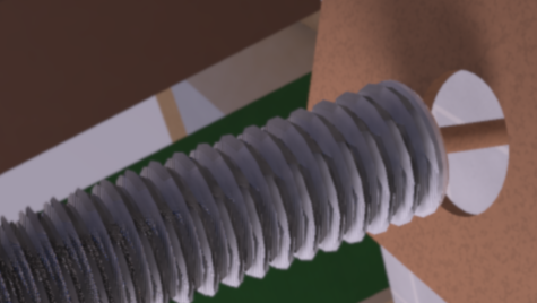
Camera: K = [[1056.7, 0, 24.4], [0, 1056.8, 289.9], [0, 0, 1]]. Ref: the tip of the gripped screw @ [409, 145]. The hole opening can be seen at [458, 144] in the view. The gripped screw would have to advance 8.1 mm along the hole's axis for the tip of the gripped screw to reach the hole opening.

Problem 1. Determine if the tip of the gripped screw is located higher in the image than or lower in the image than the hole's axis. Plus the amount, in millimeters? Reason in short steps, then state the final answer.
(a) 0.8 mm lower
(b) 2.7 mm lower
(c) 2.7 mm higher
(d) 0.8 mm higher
Tip at [409, 145], hole at [458, 144]
Gap along the axis ≈ 8.1 mm
Pushed straight in, it lands at [460, 138]
Its miss has a component of 5.5 px toward the top of the picture
Scale that way ≈ 7.19 px/mm
Offset = 5.5 / 7.19 = 0.8 mm
Final answer: d

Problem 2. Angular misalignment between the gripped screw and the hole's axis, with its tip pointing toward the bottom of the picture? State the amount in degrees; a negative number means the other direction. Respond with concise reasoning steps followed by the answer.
Tip at [409, 145]
50 mm back along its center line: [72, 268]
If it were straight, that would be at [62, 195]
The difference has a component of 74.4 px toward the bottom of the picture
At about 7.7 px/mm, that's 74.4 / 7.7 = 9.7 mm
Its tail end leans asin(9.7 / 50) = 11° that way, so its tip points toward the top of the picture
Final answer: -11

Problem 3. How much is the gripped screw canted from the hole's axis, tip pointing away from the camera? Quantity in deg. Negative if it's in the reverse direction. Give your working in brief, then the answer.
If it were straight, the gripped screw would be seen about 57° from end-on
It's seen about 62° from end-on
Its tail end leans 62 - 57 = 5° further from the camera, so its tip points nearer to the camera
Final answer: -5

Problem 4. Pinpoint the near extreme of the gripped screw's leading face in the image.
[444, 141]

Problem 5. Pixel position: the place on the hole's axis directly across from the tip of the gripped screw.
[408, 151]
